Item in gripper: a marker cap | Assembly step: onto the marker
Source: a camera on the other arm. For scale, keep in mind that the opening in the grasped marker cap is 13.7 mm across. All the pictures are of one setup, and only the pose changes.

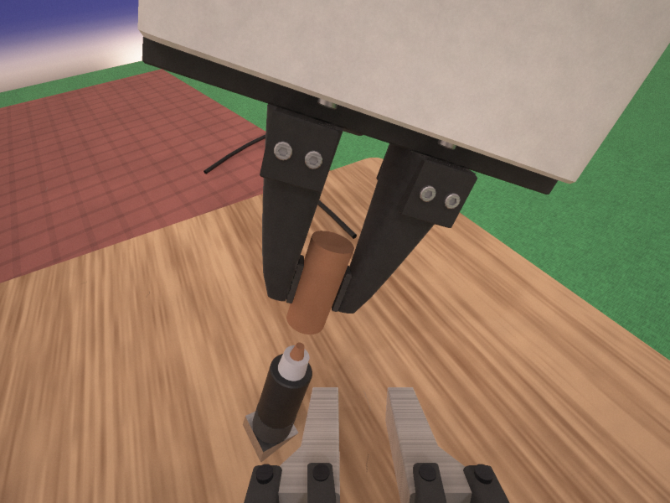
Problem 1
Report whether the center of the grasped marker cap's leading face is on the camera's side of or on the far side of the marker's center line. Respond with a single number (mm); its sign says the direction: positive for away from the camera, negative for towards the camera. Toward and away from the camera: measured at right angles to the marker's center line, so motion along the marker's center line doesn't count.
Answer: 4.8
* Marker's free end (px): (300, 345)

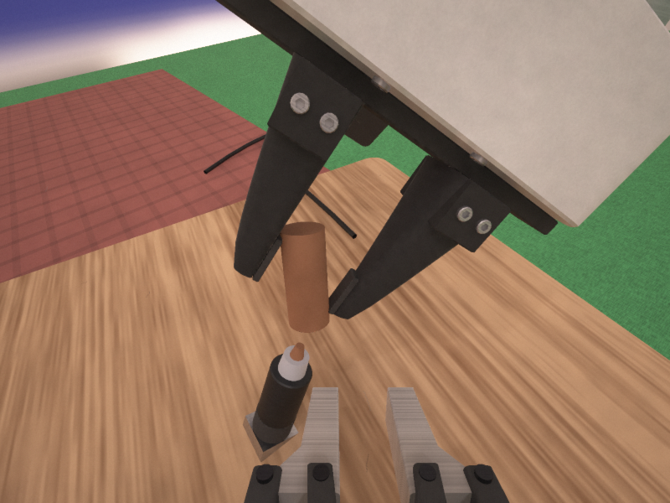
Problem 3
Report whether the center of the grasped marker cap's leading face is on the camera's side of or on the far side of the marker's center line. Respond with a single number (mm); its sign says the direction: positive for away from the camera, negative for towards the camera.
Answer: 0.0
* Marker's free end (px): (300, 345)

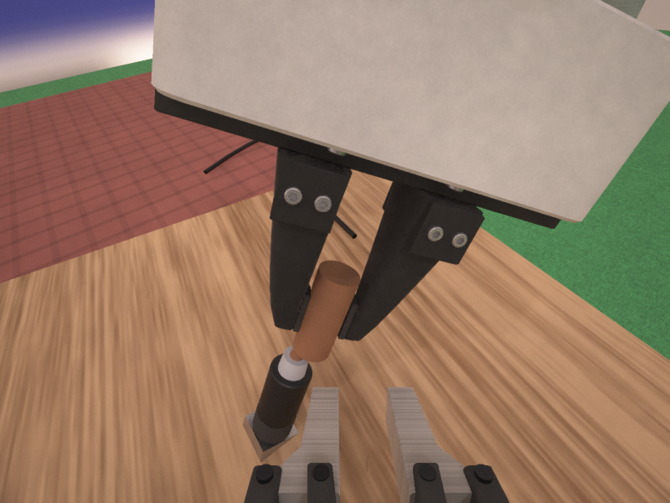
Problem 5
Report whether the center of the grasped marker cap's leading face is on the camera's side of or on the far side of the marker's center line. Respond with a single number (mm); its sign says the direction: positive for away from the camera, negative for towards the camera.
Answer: 1.3
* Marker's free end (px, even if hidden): (300, 345)

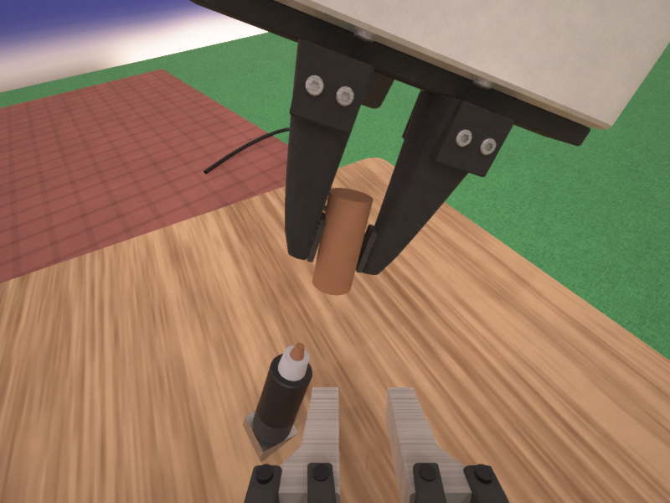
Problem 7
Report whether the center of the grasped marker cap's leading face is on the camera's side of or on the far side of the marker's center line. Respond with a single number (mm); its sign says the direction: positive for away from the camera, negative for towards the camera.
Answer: 11.8
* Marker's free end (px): (300, 345)

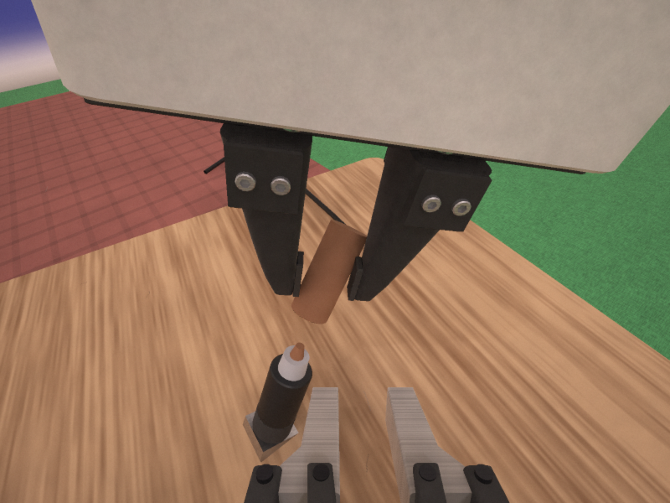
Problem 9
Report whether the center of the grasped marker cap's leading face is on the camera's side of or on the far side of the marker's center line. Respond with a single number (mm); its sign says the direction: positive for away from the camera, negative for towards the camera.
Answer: 4.6
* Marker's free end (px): (300, 345)

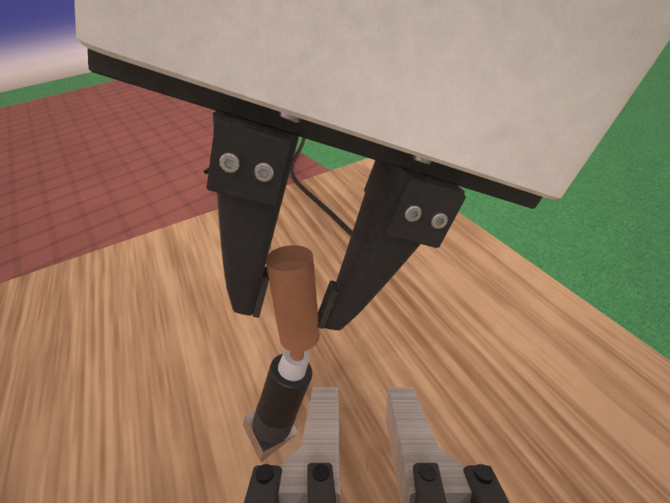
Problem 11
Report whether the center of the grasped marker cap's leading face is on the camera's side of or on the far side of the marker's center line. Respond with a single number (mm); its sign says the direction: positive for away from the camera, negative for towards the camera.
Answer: -1.1
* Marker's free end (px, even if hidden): (300, 345)

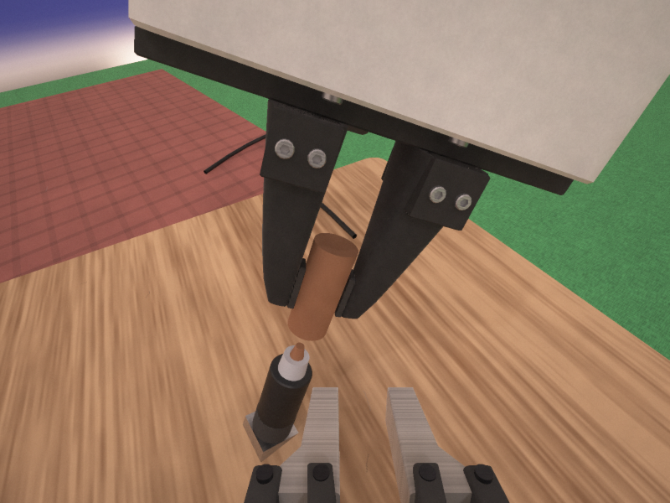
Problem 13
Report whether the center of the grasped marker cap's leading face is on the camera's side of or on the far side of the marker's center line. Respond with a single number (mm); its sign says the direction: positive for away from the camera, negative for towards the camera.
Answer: 0.0
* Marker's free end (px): (300, 345)

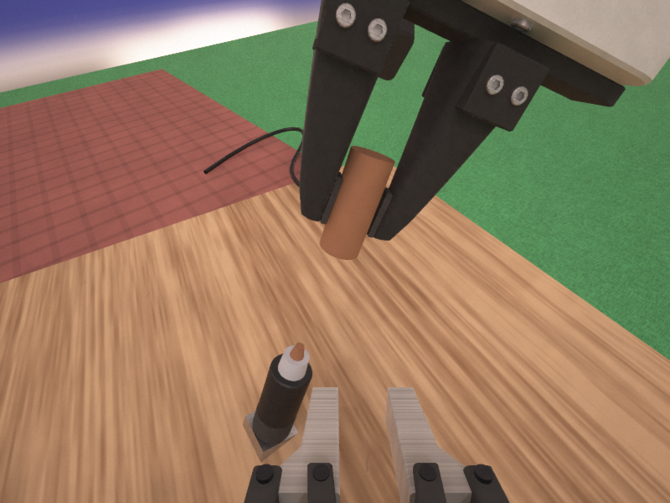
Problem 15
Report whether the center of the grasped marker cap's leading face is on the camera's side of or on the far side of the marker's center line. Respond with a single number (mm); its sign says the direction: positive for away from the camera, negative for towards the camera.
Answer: 13.7
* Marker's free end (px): (300, 345)
